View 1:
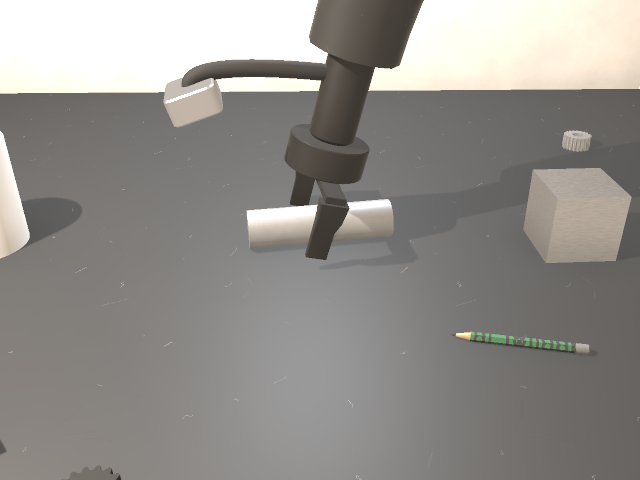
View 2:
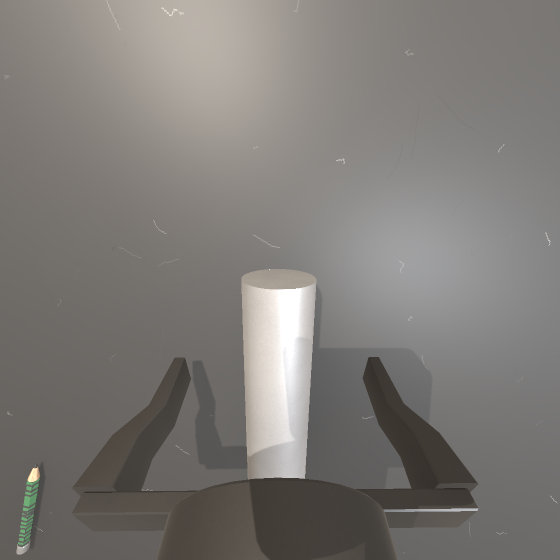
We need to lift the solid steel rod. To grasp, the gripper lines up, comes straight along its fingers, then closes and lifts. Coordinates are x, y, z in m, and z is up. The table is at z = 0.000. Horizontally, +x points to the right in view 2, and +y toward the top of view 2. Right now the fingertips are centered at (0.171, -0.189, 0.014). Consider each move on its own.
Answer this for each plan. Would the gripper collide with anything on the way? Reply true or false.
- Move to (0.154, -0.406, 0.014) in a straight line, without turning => true
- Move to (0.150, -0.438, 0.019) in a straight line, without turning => true
